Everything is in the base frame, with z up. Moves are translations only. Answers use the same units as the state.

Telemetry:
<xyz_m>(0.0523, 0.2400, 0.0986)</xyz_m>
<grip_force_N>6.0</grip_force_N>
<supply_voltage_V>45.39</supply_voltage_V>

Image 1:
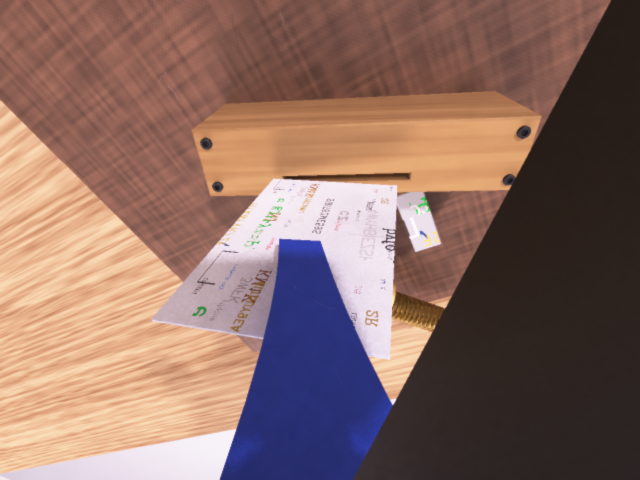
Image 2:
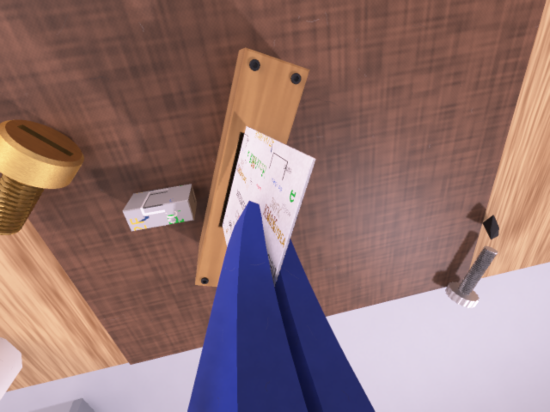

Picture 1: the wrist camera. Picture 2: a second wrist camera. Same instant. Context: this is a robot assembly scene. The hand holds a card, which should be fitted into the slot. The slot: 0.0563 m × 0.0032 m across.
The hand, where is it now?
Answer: (0.0523, 0.2400, 0.0986)
